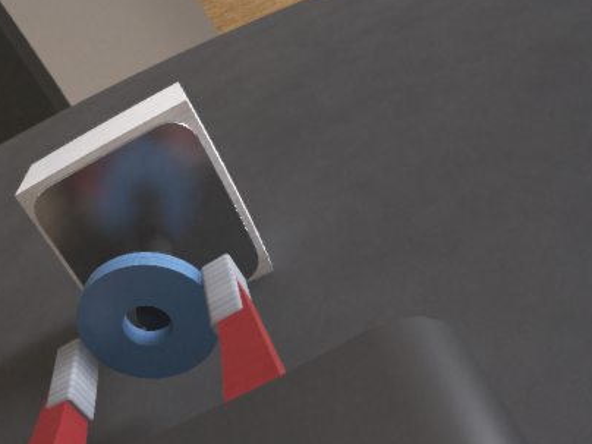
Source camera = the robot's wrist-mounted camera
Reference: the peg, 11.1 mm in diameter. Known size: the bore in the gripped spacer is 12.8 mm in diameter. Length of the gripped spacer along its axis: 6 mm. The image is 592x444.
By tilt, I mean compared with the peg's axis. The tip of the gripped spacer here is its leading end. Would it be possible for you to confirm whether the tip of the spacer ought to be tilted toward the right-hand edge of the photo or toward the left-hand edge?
It ought to be tilted toward the left-hand edge.
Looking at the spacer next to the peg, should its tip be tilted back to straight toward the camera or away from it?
Its tip should be tilted back away from the camera.
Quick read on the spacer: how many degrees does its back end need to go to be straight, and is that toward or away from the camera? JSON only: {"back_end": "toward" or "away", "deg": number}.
{"back_end": "toward", "deg": 3.8}
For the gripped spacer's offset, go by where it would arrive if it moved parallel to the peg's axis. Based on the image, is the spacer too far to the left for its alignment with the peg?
Yes
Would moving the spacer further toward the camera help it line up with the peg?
No
